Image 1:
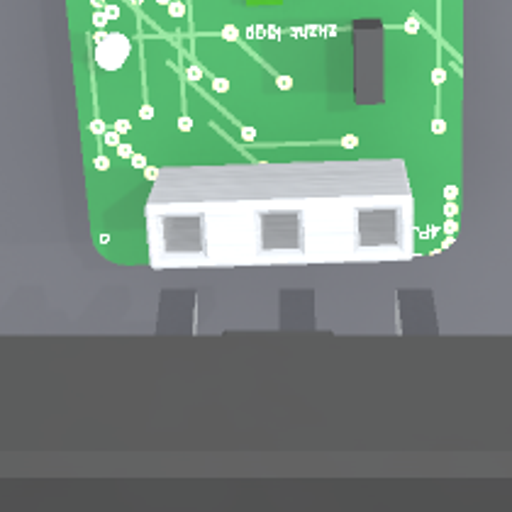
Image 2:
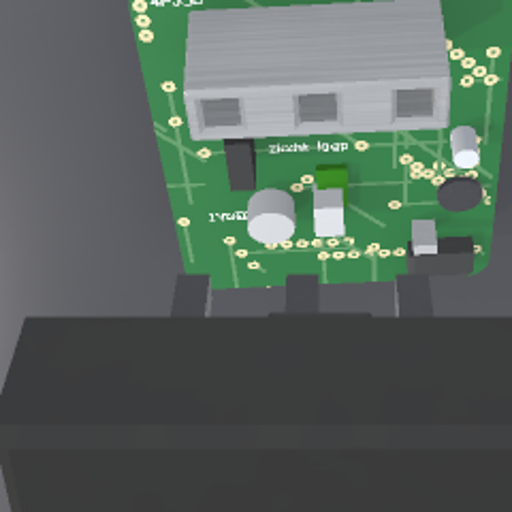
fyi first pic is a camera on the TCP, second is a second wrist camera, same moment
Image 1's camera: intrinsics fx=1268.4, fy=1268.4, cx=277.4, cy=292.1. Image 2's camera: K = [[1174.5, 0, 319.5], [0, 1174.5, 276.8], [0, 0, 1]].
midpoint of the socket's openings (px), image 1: (279,233)
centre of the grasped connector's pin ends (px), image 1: (296,302)
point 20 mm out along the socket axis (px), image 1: (275,296)
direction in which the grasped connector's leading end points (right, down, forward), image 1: [0.00, -0.60, 0.80]
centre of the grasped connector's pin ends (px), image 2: (303,286)
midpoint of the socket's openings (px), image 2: (318,111)
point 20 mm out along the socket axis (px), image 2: (322,234)
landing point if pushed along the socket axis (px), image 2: (300,123)
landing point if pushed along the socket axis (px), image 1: (298,219)

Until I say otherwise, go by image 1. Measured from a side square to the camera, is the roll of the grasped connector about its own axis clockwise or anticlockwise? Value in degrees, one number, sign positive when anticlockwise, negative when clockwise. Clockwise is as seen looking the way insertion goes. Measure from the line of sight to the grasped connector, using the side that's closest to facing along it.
-1

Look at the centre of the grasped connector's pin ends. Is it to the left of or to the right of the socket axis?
right

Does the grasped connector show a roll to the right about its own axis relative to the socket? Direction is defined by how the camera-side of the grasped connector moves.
yes

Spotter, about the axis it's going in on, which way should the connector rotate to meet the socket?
Counterclockwise

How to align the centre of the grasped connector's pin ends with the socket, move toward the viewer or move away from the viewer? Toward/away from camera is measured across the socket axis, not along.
away

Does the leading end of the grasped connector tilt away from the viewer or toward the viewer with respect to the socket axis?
toward

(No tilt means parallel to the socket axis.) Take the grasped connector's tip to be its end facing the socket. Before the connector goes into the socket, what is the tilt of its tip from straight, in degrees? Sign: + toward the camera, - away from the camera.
+14°

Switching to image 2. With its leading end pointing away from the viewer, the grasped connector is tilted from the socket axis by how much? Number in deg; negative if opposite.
14

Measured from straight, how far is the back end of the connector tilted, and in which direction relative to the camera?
14°, toward the camera
